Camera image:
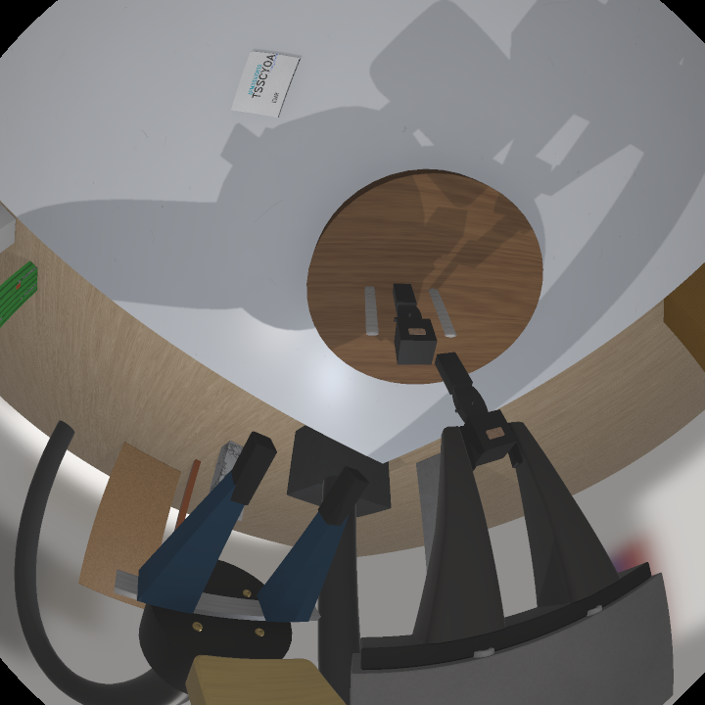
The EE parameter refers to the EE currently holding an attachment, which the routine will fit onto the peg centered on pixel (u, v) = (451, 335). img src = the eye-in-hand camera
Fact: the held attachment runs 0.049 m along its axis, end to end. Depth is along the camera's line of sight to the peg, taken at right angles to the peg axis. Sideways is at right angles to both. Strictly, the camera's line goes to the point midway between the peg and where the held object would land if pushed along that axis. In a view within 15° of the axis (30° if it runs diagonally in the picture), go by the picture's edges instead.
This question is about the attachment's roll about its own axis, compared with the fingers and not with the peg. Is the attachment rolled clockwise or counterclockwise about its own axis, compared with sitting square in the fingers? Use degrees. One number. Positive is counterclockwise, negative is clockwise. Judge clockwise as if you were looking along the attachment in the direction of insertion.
-1
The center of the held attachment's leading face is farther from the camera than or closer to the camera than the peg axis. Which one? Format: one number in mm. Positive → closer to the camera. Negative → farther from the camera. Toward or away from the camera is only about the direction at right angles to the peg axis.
-9.9
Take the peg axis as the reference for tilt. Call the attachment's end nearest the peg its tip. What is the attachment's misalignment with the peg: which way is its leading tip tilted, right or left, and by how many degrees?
Left, 9 degrees
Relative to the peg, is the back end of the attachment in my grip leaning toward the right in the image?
Yes
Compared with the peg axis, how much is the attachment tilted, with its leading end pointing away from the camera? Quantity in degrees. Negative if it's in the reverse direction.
-5
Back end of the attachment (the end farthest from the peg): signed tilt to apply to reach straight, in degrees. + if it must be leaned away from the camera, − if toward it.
-5°
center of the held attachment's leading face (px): [444, 357]
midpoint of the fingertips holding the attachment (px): [483, 427]
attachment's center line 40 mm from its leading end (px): [484, 432]
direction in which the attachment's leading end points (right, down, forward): [-0.18, -0.68, 0.71]
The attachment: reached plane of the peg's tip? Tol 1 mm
yes
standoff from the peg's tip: 1.0 mm
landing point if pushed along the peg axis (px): [444, 356]
